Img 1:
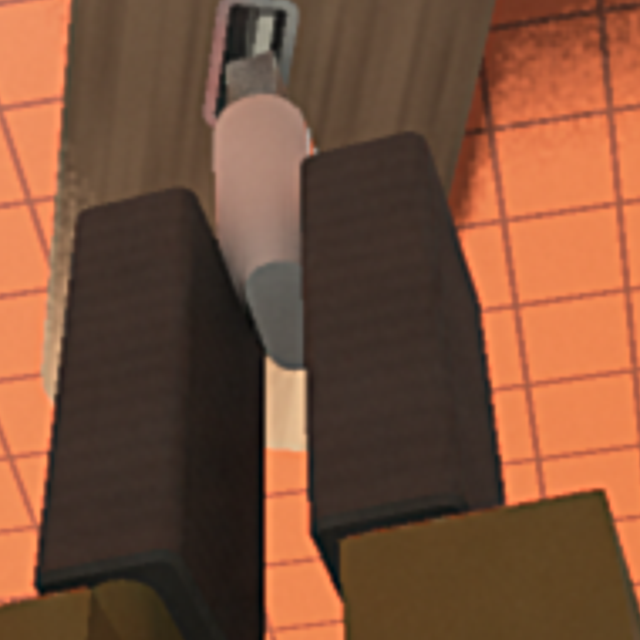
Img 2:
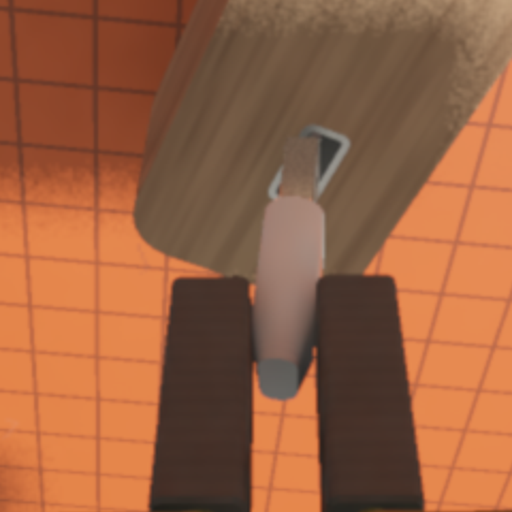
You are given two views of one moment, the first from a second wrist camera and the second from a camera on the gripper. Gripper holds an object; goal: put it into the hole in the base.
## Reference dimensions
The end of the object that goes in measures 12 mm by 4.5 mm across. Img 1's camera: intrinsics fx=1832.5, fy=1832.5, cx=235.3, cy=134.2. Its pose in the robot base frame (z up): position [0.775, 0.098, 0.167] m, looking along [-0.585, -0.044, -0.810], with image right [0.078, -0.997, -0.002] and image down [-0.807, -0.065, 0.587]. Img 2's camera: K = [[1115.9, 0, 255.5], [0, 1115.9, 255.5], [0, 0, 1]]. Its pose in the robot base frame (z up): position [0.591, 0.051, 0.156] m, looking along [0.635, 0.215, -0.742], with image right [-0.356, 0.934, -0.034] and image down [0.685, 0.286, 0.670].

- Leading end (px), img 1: (268, 113)
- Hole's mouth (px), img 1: (250, 65)
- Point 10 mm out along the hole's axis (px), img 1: (250, 129)
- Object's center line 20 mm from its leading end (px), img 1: (279, 217)
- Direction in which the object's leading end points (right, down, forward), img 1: [-0.02, -0.43, 0.90]
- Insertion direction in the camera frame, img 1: [0.00, -0.59, 0.81]
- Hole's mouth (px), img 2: (308, 168)
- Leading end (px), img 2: (303, 166)
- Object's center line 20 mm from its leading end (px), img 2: (289, 278)
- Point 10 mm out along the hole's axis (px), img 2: (308, 212)
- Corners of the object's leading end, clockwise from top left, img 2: (286, 135), (319, 136), (318, 195), (287, 193)
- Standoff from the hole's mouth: 3.7 mm
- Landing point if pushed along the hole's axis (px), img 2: (303, 150)
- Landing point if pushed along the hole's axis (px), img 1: (268, 90)
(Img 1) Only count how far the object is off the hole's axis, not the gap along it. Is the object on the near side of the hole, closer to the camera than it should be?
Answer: No
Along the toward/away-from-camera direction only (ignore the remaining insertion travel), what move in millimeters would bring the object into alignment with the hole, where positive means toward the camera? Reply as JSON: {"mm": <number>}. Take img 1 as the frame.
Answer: {"mm": 2.9}
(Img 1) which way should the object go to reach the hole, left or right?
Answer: left
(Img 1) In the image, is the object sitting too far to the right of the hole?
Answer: Yes
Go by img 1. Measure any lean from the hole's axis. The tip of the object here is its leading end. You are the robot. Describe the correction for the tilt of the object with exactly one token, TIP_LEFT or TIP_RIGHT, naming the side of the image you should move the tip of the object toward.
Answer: TIP_RIGHT
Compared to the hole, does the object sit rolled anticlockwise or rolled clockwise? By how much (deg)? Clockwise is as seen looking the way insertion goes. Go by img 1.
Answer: 25 degrees anticlockwise
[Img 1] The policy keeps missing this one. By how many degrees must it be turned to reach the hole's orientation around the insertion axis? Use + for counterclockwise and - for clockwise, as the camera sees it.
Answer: -25°
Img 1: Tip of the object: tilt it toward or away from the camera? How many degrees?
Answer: Toward, 11°
